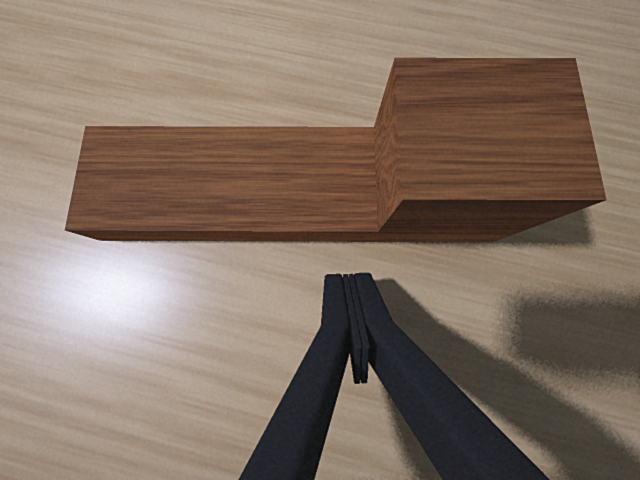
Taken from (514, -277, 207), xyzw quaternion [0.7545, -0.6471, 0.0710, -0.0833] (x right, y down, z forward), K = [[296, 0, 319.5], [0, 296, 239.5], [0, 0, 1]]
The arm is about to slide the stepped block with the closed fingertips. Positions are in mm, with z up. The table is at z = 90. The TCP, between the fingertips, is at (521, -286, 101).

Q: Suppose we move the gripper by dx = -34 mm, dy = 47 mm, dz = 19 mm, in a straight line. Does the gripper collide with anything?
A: No

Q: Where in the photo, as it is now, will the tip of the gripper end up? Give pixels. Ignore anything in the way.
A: (166, 383)

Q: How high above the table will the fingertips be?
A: 29 mm

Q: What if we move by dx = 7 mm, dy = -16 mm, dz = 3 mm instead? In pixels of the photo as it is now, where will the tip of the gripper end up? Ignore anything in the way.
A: (396, 276)

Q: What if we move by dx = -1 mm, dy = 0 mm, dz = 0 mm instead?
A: (347, 291)
